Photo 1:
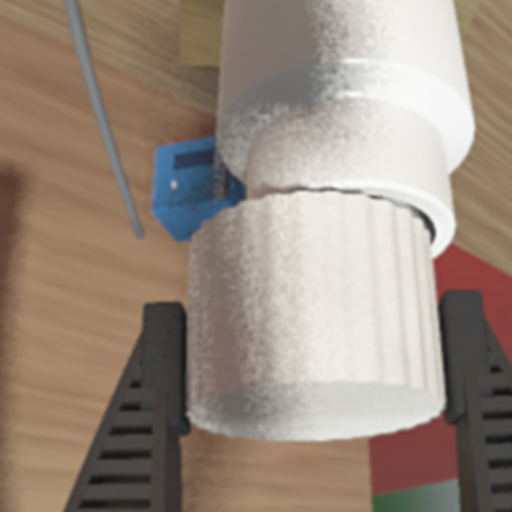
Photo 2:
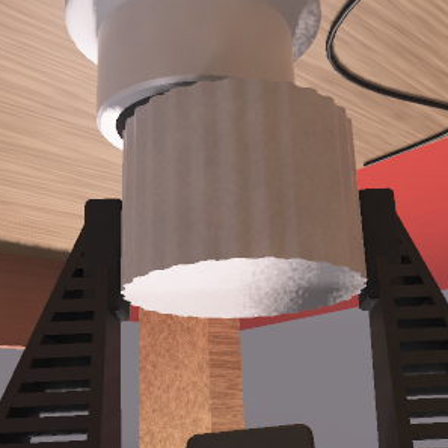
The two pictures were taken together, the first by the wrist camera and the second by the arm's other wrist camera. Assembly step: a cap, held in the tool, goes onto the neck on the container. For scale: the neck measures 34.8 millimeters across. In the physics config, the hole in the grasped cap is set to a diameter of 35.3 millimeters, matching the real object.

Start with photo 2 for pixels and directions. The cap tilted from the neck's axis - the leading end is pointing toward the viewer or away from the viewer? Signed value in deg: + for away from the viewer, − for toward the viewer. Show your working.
If it were straight, the cap would be seen about 66° from end-on
It's seen about 63° from end-on
Its tail end leans 66 - 63 = 3° toward the viewer, so its leading end points away from the viewer
Answer: 3
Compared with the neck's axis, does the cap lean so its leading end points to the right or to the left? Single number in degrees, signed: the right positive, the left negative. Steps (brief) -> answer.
Leading end at x=238, y=138
20 mm back along its center line: x=243, y=246
If it were straight, that would be at x=244, y=248
The difference has a component of 1.2 px to the left
At about 6.0 px/mm, that's 1.2 / 6.0 = 0.2 mm
Its tail end leans asin(0.2 / 20) = 1° that way, so its leading end points to the right
Answer: 1
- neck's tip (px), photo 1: x=351, y=239
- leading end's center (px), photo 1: x=310, y=250
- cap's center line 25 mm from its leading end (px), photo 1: x=315, y=397
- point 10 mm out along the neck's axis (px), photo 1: x=354, y=293
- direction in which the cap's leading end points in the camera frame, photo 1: [-0.05, -0.95, 0.30]
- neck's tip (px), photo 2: x=198, y=128
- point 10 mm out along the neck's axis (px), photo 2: x=200, y=182
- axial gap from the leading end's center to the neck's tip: 2.0 mm
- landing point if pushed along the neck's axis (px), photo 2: x=238, y=127
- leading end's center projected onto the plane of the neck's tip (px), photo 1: x=309, y=239
